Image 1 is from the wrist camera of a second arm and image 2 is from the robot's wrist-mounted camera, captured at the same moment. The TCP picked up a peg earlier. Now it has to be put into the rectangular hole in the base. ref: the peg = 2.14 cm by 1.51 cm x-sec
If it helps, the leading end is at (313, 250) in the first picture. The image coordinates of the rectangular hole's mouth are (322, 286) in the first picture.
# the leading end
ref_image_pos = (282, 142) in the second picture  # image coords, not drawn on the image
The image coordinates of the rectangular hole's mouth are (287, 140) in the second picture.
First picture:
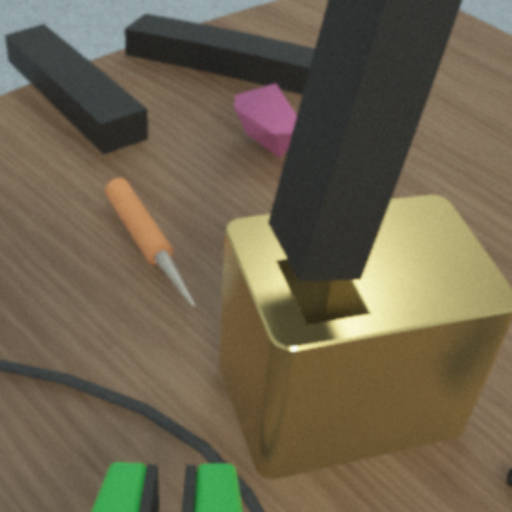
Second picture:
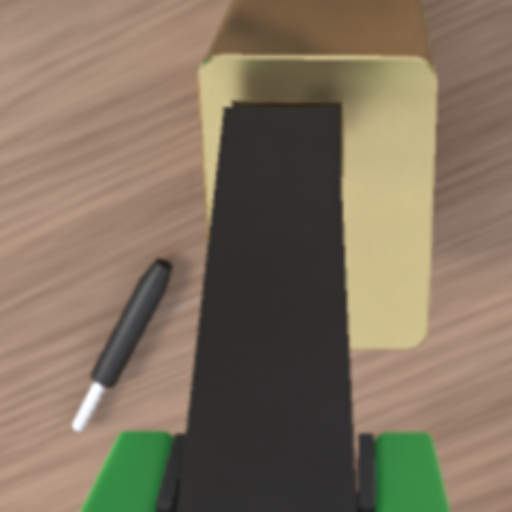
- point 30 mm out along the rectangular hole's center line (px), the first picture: (339, 184)
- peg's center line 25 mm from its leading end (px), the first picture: (343, 155)
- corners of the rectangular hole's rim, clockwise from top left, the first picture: (277, 261), (336, 252), (369, 313), (307, 324)
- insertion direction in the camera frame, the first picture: [-0.04, 0.63, 0.78]
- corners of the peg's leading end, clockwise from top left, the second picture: (223, 107), (338, 105), (338, 175), (228, 177)
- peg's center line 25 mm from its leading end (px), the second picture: (280, 213)
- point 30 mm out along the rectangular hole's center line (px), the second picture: (277, 196)
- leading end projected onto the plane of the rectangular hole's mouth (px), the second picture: (286, 121)
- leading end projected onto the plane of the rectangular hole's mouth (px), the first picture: (307, 289)
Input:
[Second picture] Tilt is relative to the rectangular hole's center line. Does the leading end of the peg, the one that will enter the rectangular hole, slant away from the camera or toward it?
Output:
toward
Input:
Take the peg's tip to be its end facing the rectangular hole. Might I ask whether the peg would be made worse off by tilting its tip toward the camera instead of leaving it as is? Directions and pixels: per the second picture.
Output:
Yes
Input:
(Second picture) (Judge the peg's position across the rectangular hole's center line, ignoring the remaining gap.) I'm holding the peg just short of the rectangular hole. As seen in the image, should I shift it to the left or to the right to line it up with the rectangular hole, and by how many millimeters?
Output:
To the right, 1 mm
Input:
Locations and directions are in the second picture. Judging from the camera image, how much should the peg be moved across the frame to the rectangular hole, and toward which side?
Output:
1 mm toward the right
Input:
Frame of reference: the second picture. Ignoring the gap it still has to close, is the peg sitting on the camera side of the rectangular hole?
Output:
Yes
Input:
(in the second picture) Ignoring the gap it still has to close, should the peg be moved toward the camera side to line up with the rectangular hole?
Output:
No
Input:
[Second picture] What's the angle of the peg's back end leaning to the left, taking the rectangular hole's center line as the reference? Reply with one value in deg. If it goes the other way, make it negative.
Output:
-5
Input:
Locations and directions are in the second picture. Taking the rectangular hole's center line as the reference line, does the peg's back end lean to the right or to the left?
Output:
right
